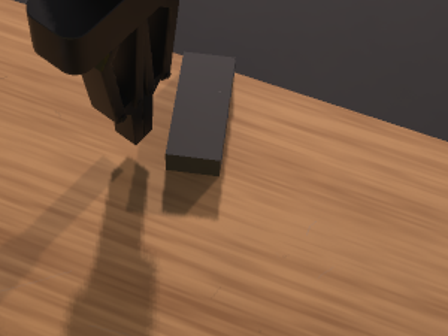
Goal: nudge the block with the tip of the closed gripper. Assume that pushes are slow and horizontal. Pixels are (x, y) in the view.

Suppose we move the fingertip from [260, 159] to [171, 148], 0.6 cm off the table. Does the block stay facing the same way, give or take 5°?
No
